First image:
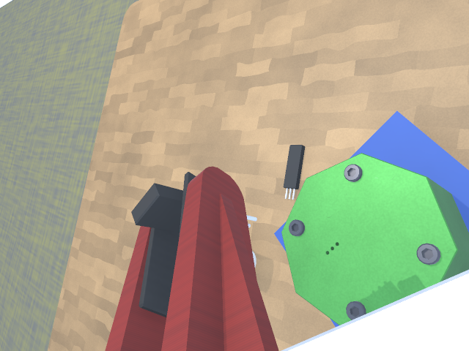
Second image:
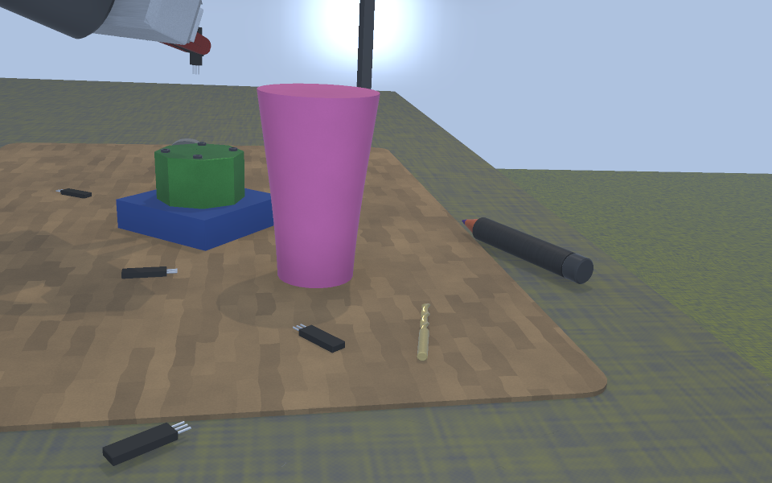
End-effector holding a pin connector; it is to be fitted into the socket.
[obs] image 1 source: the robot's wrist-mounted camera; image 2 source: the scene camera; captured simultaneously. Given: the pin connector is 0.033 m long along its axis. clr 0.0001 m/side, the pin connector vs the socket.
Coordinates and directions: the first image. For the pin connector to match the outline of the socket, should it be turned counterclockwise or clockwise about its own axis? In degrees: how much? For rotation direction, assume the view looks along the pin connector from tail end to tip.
Counterclockwise, 1 deg

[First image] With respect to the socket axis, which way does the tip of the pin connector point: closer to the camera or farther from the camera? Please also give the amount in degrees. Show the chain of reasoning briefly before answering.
Tip at [249, 225]
30 mm back along its center line: [154, 206]
If it were straight, that would be at [155, 210]
The difference has a component of 2.0 px farther from the camera
At about 3.03 px/mm, that's 2.0 / 3.03 = 0.7 mm
Its tail end leans asin(0.7 / 30) = 1° that way, so its tip points closer to the camera
Answer: Closer, 1 deg

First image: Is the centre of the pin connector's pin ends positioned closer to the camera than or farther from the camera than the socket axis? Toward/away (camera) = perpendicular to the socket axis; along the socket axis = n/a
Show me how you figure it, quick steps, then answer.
The first image: tip at [249, 225], socket at [332, 248]
The second image: tip at [195, 74], socket at [193, 148]
Let g be the gap along the axis, d the offset away from the first image's camera, and s the offset downward in the first image
s ≈ -3.4 mm
In the first image it looks 21.1 mm out along the axis: 0.45 g + 0.89 d + 0.02 s = 21.1
In the second image it looks 53.2 mm out along the axis: 0.98 g + 0.19 d = 53.2
Solving: g = 55.1 mm, d = -4.1 mm
Answer: Closer

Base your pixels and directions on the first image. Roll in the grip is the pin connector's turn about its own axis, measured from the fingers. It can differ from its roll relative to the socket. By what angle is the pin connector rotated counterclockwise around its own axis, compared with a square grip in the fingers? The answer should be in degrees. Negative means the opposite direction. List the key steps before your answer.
Across its tip, its midline runs from [241, 233] to [256, 218]
Square in the fingers, that would run from [241, 231] to [257, 220]
So it's rolled about 12° counterclockwise
Answer: 12
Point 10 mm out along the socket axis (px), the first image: [319, 246]
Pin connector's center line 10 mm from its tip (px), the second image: [195, 59]
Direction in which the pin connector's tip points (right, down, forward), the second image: [-0.07, 0.96, 0.28]
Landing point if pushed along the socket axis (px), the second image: [198, 150]
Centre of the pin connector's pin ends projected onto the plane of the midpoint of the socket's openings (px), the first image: [343, 240]

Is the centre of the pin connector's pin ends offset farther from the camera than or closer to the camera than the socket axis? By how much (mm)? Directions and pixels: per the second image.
Closer, 4.0 mm

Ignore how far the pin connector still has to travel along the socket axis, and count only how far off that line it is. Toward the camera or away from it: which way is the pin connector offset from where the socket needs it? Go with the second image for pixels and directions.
Toward
